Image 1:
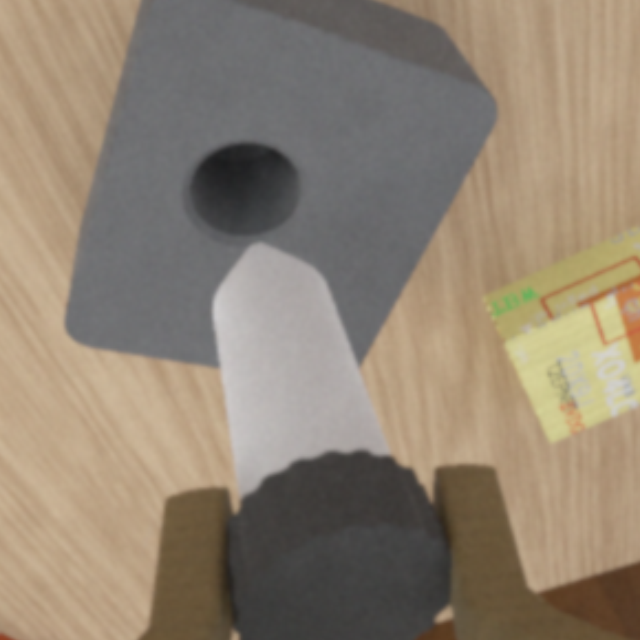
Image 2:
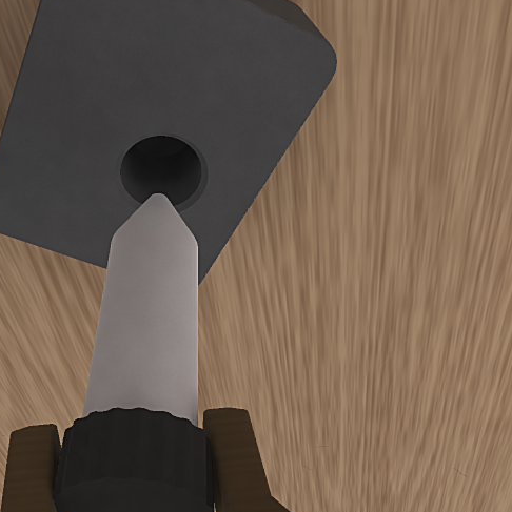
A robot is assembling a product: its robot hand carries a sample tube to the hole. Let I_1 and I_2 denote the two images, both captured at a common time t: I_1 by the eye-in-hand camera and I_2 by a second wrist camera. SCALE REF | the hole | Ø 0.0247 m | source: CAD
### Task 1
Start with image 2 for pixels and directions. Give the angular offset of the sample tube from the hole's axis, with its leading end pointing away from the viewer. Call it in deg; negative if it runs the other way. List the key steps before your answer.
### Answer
If it were straight, the sample tube would be seen about 32° from end-on
It's seen about 38° from end-on
Its rear end leans 38 - 32 = 6° away from the viewer, so its leading end points toward the viewer
So: -6
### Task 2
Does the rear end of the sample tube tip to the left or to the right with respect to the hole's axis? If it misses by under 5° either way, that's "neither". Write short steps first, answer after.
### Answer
Leading end at (158, 201)
50 mm back along its center line: (145, 352)
If it were straight, that would be at (159, 334)
The difference has a component of 14.4 px to the left
At about 4.96 px/mm, that's 14.4 / 4.96 = 2.9 mm
Its rear end leans asin(2.9 / 50) = 3° that way, so its leading end points to the right
So: neither
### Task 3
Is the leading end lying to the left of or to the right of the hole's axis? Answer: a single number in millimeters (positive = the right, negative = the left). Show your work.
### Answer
Leading end at (158, 201), hole at (161, 176)
Gap along the axis ≈ 18.4 mm
Pushed straight in, it lands at (158, 168)
Its miss has a component of 2.8 px to the left
Scale that way ≈ 3.36 px/mm
Offset = 2.8 / 3.36 = 0.8 mm
So: -0.8
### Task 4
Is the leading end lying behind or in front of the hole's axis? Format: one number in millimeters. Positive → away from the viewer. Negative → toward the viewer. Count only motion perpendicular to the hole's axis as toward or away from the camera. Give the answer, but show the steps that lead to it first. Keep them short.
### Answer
Image 2: leading end at (158, 201), hole at (161, 176)
Image 1: leading end at (259, 254), hole at (247, 195)
Let g be the gap along the axis, d the offset away from image 2's camera, and s the offset to the right in image 2
s ≈ -0.8 mm
In image 2 it looks 6.7 mm out along the axis: 0.49 g + 0.87 d = 6.7
In image 1 it looks 12.2 mm out along the axis: 0.54 g - 0.84 d = 12.2
Solving: g = 18.4 mm, d = -2.7 mm
So: -2.7
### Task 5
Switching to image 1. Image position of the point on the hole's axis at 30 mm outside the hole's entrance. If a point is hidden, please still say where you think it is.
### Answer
(258, 280)
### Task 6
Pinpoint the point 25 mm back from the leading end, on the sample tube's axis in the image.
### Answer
(277, 324)
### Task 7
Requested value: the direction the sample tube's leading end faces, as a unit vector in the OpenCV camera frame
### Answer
[-0.25, -0.50, 0.83]
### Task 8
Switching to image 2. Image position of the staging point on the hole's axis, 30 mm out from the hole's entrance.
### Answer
(162, 234)
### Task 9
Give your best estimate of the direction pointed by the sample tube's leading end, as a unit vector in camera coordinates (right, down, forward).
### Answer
[0.05, -0.70, 0.72]
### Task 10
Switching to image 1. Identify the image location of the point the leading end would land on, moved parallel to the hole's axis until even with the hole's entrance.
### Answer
(252, 205)
